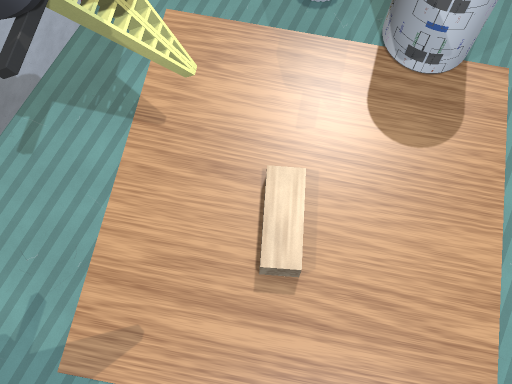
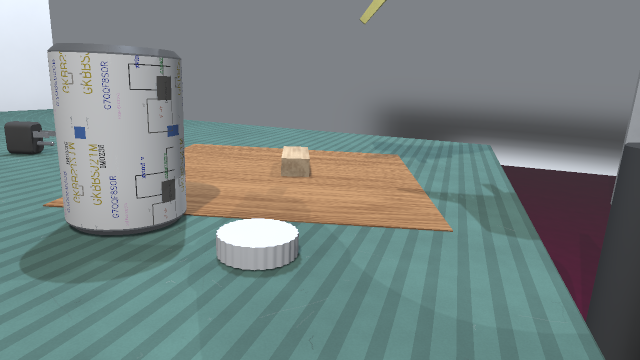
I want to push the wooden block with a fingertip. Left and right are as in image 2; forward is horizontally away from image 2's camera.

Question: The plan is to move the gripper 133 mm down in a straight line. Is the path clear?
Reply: Yes
